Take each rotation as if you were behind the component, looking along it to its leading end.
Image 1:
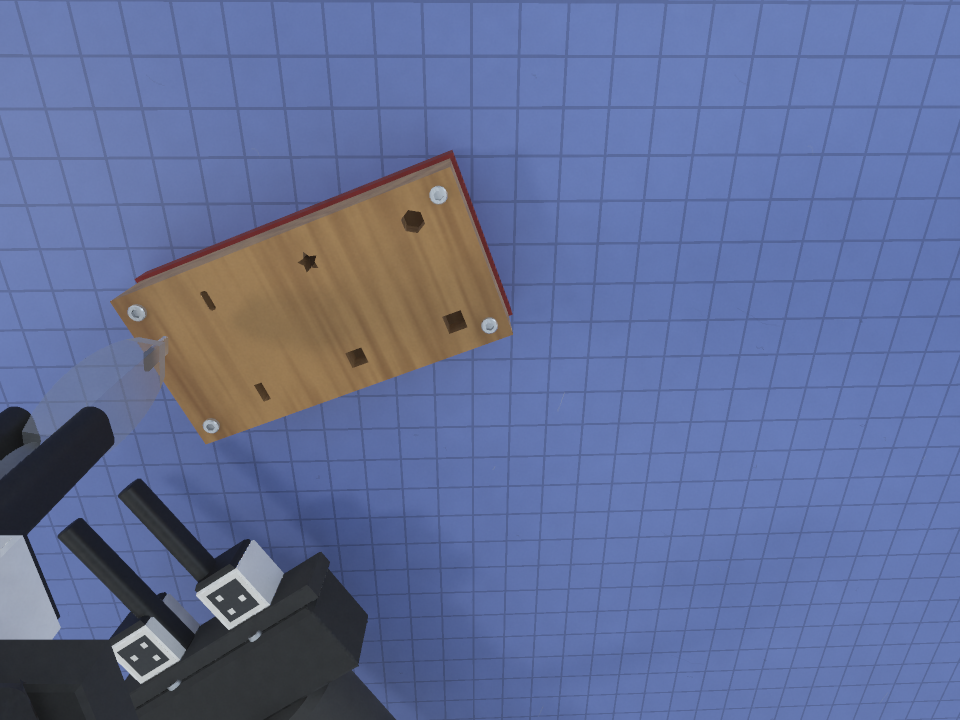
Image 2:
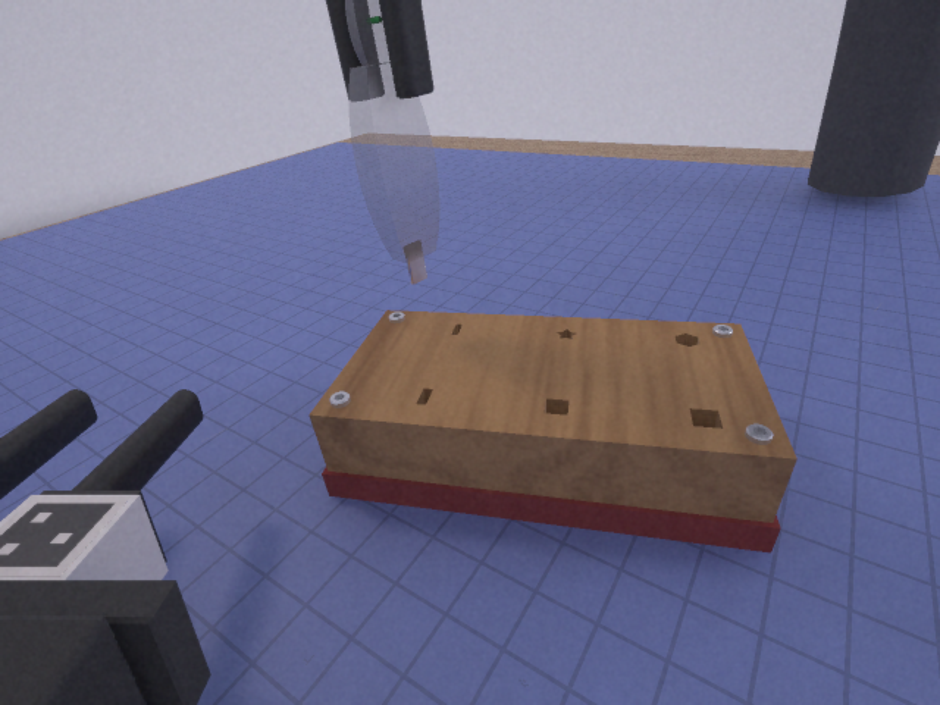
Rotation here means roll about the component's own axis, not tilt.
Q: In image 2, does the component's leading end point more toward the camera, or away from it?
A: away
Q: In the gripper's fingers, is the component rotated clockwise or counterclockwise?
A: clockwise
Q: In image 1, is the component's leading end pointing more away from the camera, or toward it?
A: away
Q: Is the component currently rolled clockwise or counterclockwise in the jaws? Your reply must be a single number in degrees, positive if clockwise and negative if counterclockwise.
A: 12
